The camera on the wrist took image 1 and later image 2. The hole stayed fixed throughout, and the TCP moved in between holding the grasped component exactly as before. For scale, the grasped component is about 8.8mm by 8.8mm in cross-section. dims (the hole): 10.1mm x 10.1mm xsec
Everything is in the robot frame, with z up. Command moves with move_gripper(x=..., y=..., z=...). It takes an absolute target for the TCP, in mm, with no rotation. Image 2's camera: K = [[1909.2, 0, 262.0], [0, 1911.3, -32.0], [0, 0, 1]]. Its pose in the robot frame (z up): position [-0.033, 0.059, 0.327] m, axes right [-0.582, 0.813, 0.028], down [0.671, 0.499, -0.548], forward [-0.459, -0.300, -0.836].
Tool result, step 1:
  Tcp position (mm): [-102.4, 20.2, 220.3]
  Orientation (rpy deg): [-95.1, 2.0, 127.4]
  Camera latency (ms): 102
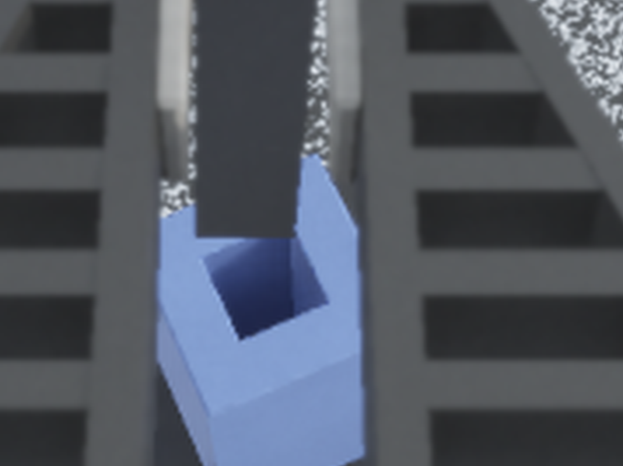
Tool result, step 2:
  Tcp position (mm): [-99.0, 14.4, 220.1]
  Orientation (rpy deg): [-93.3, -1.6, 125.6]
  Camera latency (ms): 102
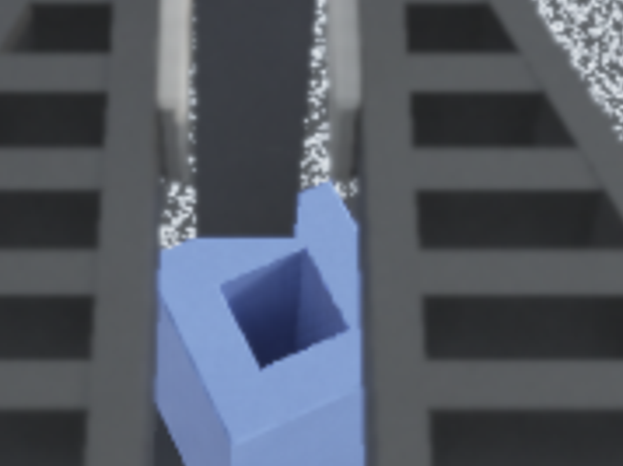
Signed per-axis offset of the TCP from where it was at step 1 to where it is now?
[3.4, -5.8, -0.2]
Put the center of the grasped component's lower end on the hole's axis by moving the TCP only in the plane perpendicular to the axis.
move_gripper(x=-103.0, y=17.0, z=220.1)
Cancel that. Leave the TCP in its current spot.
move_gripper(x=-99.0, y=14.4, z=220.1)
